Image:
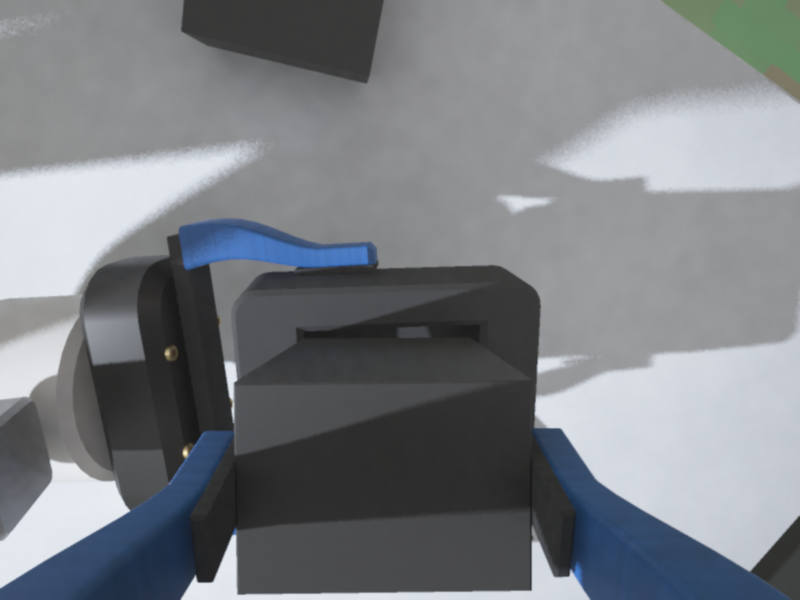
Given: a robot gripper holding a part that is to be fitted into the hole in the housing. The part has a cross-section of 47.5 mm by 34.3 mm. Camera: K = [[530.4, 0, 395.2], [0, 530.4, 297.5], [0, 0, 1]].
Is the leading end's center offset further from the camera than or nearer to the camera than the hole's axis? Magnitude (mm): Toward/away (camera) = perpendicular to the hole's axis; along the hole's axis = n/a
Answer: Nearer, 2.2 mm
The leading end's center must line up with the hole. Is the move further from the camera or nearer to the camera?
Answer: Further
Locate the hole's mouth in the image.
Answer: (394, 391)
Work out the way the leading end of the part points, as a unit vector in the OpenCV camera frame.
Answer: [-0.01, -0.03, 1.00]
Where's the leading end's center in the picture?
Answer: (386, 397)
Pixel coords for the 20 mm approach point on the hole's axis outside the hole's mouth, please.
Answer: (400, 422)
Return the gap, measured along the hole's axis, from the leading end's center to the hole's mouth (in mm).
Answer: 7.5 mm
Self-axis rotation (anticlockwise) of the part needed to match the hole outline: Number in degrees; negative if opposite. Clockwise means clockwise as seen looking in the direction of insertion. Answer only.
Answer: 1
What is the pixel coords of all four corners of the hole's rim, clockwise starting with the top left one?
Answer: (303, 333), (481, 326), (478, 445), (310, 454)
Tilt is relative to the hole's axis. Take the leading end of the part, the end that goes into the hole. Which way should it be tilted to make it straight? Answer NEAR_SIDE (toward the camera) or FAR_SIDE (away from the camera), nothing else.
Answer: NEAR_SIDE
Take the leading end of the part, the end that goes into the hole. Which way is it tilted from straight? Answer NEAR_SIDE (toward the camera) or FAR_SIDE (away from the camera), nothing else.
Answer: FAR_SIDE
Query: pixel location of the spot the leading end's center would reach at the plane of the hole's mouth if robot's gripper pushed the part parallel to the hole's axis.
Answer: (385, 386)
